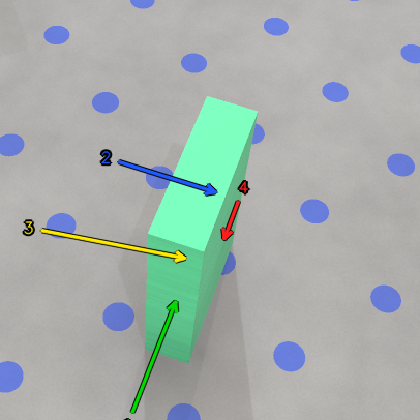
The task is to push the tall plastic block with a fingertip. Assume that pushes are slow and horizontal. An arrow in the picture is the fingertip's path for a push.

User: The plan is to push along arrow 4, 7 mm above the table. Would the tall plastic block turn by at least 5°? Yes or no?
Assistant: No
